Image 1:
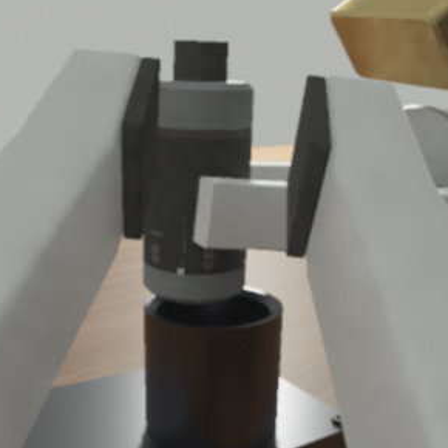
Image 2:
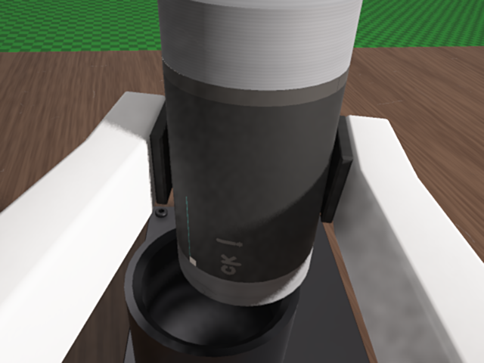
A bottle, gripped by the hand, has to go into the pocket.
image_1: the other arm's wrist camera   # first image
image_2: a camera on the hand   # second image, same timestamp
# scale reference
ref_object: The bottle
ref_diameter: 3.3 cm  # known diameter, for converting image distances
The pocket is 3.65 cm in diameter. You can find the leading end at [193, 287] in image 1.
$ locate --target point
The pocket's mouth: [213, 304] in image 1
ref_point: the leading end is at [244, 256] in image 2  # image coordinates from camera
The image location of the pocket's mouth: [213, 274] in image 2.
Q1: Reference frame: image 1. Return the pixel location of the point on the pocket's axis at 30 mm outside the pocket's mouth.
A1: [214, 211]
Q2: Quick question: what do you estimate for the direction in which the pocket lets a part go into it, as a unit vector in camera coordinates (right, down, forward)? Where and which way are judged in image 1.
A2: [-0.01, 0.99, 0.16]
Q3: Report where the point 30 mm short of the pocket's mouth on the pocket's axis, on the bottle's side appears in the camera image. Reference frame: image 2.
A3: [219, 180]
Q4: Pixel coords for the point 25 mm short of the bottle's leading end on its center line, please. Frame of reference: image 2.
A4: [248, 177]
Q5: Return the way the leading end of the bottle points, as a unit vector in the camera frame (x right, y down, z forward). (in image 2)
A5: [-0.03, 0.81, 0.59]
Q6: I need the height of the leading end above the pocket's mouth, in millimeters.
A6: 4 mm
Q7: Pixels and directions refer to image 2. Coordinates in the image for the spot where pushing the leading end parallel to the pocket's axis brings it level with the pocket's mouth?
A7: [242, 266]
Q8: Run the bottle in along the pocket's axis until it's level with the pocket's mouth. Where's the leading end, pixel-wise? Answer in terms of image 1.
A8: [193, 299]
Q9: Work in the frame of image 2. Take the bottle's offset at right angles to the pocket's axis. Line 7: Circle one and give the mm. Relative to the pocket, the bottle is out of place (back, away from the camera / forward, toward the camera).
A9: Back, away from the camera, 4 mm
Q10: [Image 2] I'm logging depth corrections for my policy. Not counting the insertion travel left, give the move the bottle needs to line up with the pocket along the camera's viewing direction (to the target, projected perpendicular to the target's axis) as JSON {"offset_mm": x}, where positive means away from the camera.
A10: {"offset_mm": -4}
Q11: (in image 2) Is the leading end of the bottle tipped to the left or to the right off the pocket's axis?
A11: right
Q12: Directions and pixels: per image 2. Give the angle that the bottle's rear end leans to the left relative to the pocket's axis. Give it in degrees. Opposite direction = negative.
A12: +2
